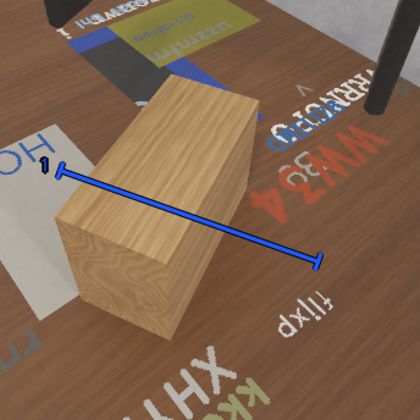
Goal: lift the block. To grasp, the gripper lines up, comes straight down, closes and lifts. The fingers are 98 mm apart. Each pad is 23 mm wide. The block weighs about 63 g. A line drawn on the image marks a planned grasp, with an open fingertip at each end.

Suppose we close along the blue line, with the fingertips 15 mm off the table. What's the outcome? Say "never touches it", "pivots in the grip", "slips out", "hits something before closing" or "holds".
holds
